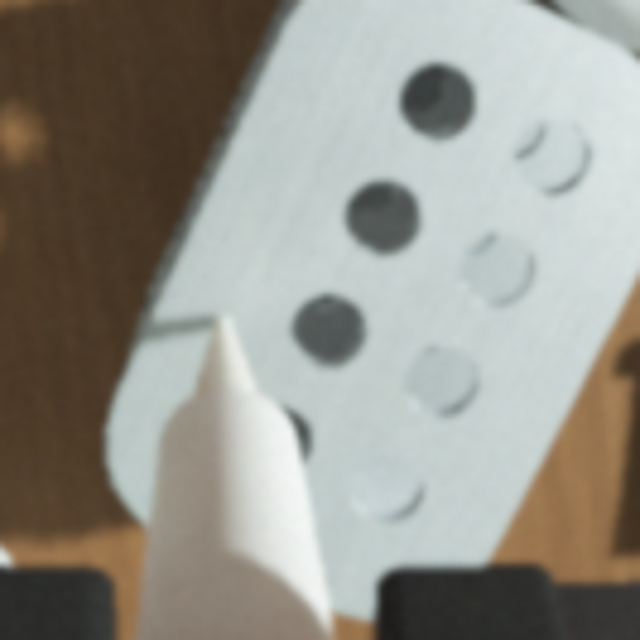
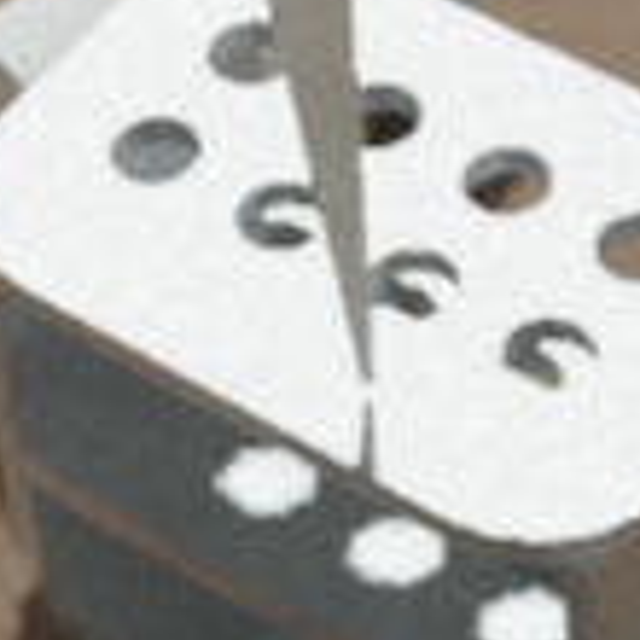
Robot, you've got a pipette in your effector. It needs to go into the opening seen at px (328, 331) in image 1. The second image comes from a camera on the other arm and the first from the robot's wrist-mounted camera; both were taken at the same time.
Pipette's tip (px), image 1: (221, 322)

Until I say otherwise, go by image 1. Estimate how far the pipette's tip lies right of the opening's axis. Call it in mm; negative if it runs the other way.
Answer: -11.2

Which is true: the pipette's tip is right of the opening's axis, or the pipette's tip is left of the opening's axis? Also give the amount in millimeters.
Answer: 11.2 mm left
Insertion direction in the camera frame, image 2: [0.06, 0.69, 0.72]
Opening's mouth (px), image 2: (412, 284)
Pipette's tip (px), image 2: (368, 380)
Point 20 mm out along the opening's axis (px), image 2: (398, 117)
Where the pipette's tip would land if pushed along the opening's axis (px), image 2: (369, 389)

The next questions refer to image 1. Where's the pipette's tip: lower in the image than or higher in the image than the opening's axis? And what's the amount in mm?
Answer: 1.3 mm higher
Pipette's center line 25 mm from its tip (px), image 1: (223, 379)
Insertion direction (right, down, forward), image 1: [0.01, -0.20, 0.98]
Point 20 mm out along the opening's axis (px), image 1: (337, 385)
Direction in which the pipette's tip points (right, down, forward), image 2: [0.10, 0.72, 0.69]

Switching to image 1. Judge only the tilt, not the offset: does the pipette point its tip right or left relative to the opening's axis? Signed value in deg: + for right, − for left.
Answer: -2

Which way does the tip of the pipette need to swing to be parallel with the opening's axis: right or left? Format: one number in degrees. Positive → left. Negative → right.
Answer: -2
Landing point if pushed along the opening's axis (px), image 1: (221, 319)

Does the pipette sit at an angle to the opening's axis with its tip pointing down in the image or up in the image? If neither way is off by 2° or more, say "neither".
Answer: Down

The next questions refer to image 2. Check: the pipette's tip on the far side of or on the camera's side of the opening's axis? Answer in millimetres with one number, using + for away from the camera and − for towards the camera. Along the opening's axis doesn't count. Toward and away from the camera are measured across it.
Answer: -10.5

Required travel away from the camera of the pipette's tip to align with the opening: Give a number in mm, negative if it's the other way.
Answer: 10.5
